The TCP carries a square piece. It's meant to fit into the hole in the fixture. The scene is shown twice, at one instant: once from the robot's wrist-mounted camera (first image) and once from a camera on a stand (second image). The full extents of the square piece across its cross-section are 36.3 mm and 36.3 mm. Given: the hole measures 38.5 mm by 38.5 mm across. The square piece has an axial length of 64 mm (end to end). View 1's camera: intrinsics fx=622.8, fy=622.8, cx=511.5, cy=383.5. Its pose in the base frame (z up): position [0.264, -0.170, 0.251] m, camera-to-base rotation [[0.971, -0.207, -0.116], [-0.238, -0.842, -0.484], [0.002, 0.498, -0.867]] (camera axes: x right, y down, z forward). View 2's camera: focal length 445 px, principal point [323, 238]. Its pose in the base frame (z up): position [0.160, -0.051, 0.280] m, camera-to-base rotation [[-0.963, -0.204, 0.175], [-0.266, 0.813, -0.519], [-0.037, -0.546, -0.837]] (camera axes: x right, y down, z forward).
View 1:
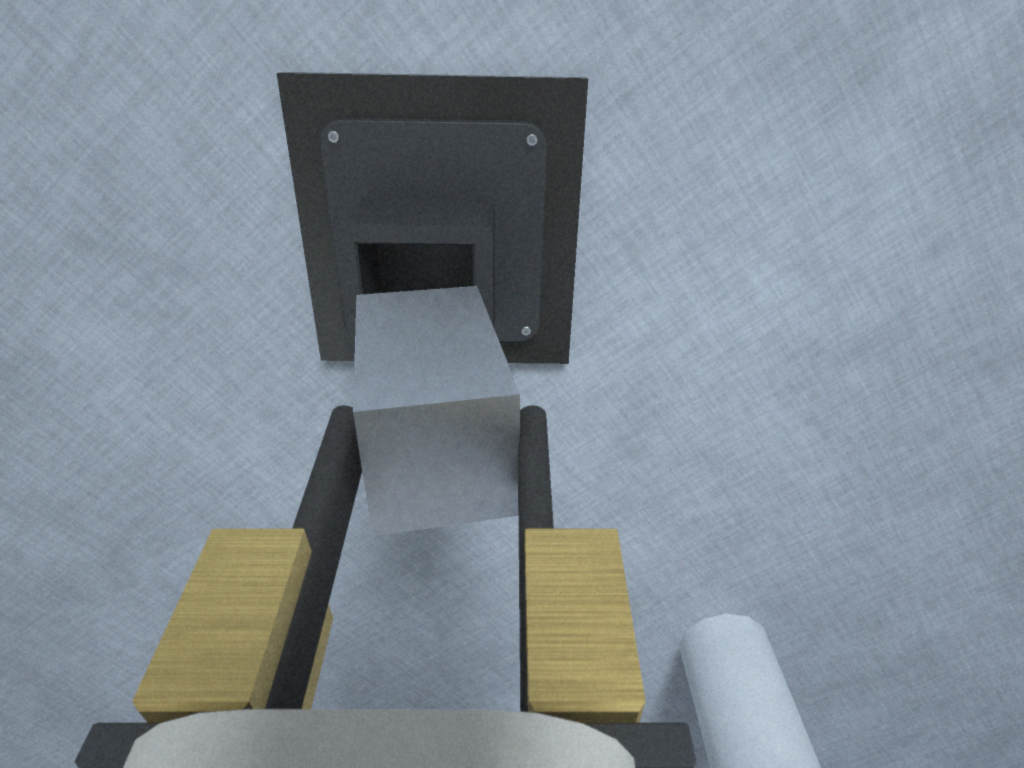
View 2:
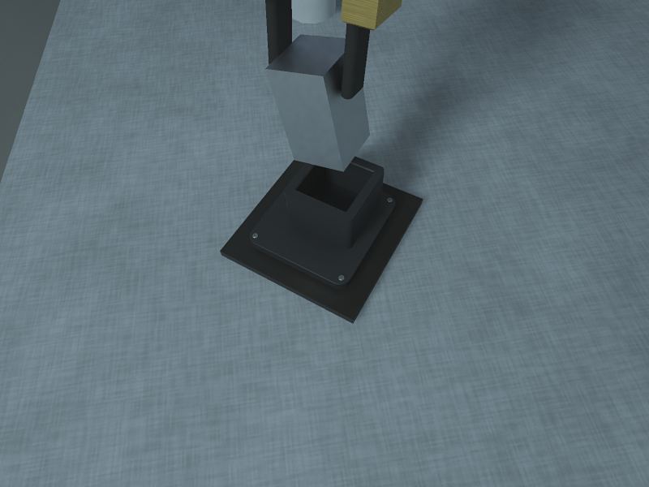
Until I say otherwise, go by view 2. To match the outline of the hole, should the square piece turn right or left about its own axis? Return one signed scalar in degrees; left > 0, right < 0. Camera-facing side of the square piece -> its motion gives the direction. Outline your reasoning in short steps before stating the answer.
Across its tip, its midline runs from [308, 142] to [357, 152]
Matched to the hole, that would run from [308, 142] to [357, 153]
So it's rolled about 1° right
Answer: +1

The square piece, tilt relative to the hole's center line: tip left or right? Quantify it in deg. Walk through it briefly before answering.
Tip at [332, 147]
50 mm back along its center line: [316, 76]
If it were straight, that would be at [330, 81]
The difference has a component of 14.3 px left
At about 1.81 px/mm, that's 14.3 / 1.81 = 7.9 mm
Its rear end leans asin(7.9 / 50) = 9° that way, so its tip points right
Answer: Right, 9°

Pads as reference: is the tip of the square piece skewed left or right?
Right

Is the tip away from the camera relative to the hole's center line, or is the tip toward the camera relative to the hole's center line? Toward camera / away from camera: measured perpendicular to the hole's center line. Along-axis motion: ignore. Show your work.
View 2: tip at [332, 147], hole at [334, 180]
View 1: tip at [422, 343], hole at [418, 299]
Let g be the gap along the axis, d the offset away from view 2's camera, and s the offset to the right in view 2
s ≈ -1.1 mm
In view 2 it looks 20.8 mm out along the axis: 0.65 g + 0.76 d = 20.8
In view 1 it looks 5.6 mm across the axis (right is positive): 0.78 d - 0.63 s = 5.6
Solving: g = 24.6 mm, d = 6.3 mm
Answer: Away

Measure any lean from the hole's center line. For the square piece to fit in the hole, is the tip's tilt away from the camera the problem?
No

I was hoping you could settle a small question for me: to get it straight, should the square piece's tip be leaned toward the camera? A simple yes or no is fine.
No
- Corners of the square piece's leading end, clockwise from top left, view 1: [356, 295], [476, 286], [479, 386], [370, 397]
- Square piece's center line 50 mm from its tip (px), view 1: [437, 434]
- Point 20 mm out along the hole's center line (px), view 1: [410, 323]
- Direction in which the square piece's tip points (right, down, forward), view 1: [-0.20, -0.51, 0.84]
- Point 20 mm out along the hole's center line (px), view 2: [334, 159]
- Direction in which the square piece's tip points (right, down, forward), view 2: [0.19, 0.63, 0.75]
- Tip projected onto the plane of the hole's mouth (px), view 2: [332, 173]
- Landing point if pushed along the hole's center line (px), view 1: [430, 312]
